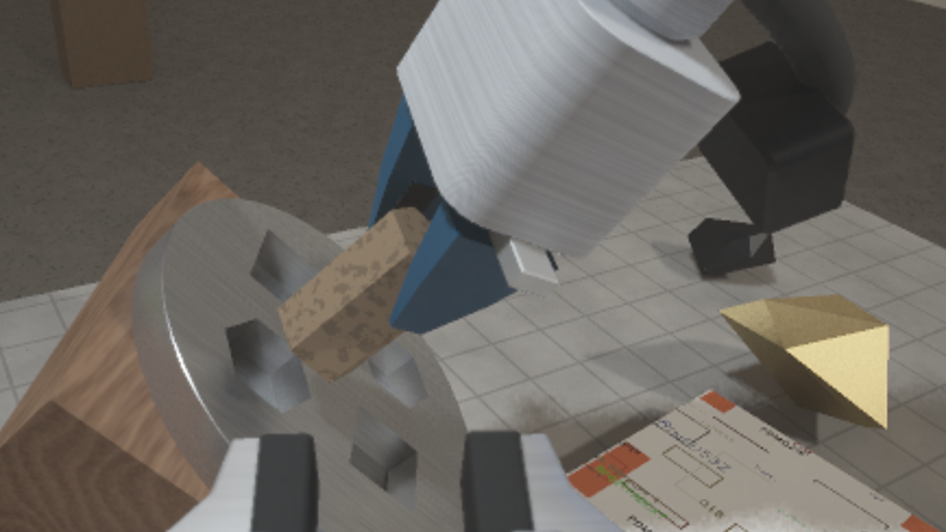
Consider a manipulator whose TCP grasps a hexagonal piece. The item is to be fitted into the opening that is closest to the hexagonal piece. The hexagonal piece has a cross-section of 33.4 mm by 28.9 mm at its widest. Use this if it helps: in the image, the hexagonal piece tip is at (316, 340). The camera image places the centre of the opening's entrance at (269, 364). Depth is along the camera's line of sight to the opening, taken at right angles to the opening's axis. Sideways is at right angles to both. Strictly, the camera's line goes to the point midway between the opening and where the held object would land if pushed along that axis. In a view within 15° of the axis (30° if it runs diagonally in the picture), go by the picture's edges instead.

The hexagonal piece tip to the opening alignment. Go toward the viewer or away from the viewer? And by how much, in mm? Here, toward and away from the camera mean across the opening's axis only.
0.1 mm toward
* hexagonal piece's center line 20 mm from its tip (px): (358, 305)
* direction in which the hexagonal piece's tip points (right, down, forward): [-0.71, 0.54, 0.46]
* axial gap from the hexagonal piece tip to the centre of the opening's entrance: 19.8 mm
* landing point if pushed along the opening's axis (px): (276, 372)
